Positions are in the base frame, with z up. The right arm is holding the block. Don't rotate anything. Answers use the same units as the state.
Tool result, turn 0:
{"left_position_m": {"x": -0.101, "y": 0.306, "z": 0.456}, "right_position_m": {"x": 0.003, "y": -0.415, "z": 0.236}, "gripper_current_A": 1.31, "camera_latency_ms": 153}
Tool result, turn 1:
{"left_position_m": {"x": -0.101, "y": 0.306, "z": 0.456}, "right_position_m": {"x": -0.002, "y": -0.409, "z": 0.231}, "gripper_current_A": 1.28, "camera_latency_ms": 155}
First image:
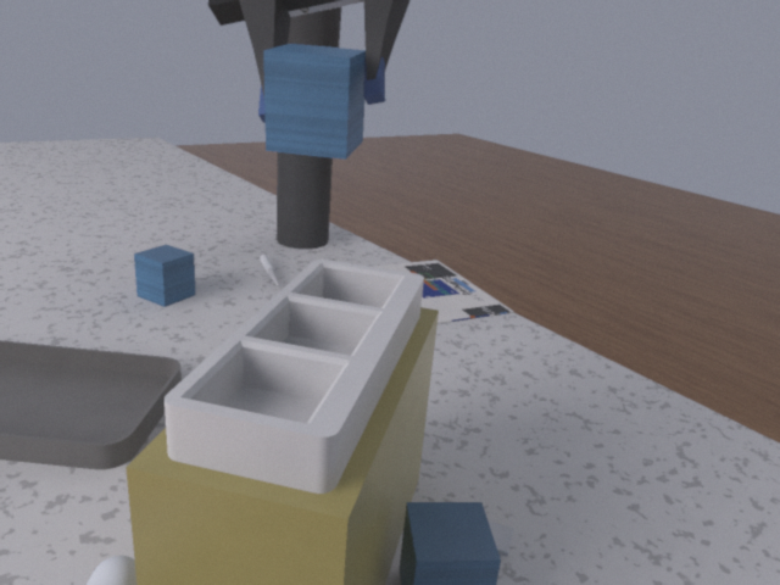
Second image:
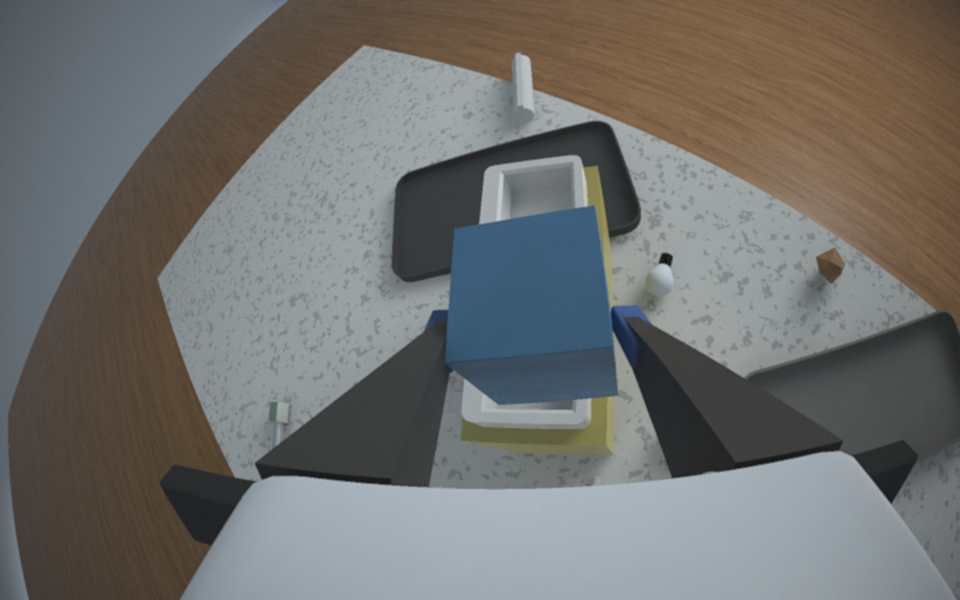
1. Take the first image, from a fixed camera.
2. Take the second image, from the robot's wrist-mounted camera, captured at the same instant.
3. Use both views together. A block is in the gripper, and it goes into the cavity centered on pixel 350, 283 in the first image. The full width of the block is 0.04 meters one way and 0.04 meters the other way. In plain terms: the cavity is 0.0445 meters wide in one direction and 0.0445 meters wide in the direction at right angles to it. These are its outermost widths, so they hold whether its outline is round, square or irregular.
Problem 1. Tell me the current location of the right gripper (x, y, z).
{"x": -0.002, "y": -0.409, "z": 0.231}

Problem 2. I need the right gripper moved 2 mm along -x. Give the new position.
{"x": -0.004, "y": -0.409, "z": 0.231}
